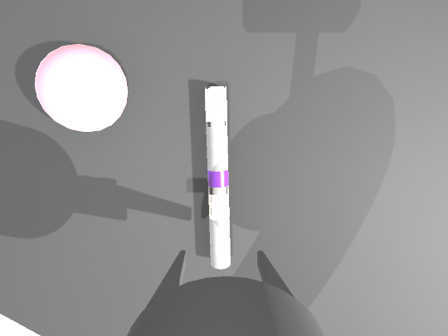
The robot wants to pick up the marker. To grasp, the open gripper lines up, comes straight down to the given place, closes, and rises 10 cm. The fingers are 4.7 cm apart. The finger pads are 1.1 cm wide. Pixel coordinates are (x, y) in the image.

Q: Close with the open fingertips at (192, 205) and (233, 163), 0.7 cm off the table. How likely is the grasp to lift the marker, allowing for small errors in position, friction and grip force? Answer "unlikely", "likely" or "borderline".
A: borderline
